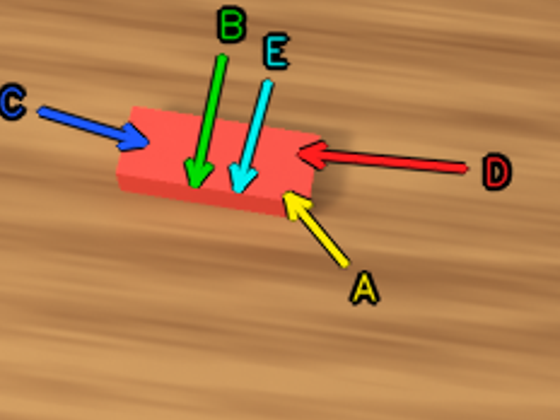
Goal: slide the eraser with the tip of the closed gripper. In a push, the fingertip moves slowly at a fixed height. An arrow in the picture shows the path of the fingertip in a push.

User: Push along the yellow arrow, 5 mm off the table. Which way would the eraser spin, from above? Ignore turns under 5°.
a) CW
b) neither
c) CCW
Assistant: c
